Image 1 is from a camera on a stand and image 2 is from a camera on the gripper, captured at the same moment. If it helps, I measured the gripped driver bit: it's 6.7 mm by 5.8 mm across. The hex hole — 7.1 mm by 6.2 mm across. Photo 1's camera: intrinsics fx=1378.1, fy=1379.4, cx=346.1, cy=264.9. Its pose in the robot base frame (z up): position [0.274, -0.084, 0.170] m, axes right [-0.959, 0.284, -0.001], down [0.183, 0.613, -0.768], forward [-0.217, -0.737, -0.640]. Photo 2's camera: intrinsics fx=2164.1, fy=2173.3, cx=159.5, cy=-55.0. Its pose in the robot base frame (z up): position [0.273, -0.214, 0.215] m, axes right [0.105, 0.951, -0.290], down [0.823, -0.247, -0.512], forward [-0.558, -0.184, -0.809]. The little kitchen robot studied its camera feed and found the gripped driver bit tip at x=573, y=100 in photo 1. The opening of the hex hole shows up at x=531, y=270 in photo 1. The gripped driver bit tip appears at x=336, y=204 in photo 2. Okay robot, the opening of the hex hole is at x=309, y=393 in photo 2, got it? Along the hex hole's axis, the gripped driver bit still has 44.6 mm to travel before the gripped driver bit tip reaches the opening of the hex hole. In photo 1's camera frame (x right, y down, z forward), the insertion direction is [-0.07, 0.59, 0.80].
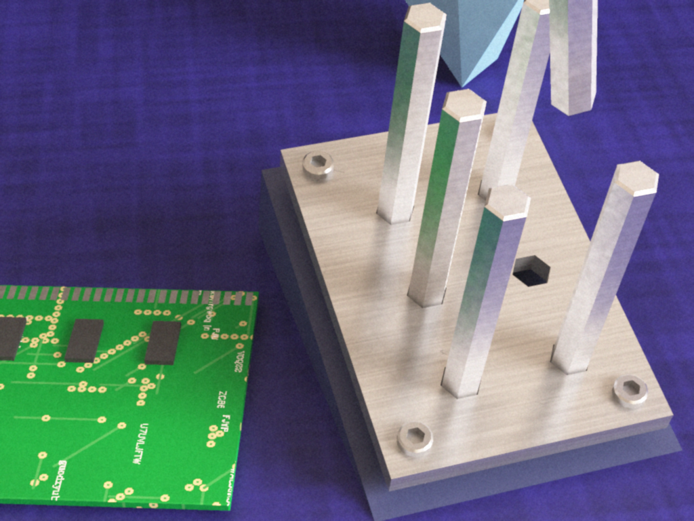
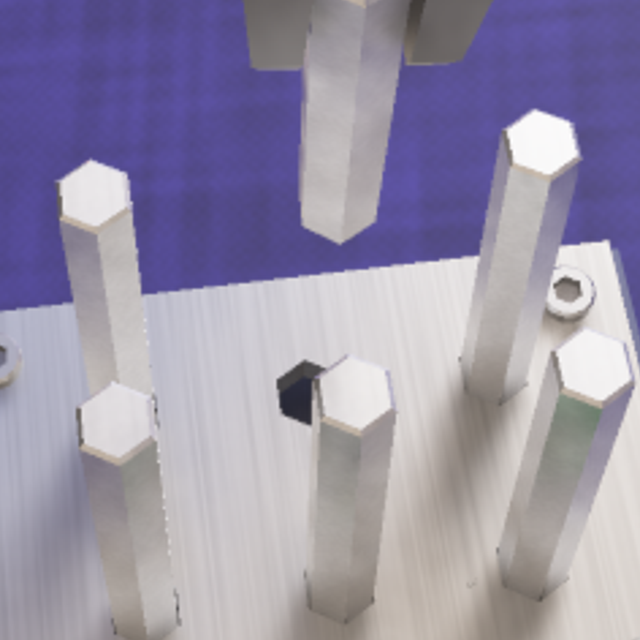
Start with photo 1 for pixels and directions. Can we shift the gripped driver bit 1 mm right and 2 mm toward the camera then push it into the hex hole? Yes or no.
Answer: No. That move goes the wrong way. Swing the gripped driver bit's back end 11° right and 5° away from the camera, pivoting on its tip. Turn it 4° counterclockwise, as seen from its back end. Move the gripped driver bit 1 mm right and 2 mm away from the camera. Then push it straight in.
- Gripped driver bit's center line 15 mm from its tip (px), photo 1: x=573, y=27
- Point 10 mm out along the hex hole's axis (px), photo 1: x=542, y=235
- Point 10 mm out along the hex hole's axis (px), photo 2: x=311, y=352
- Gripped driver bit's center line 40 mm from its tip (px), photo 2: x=352, y=36
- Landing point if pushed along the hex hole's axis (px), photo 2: x=325, y=415
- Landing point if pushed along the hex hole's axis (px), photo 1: x=521, y=278
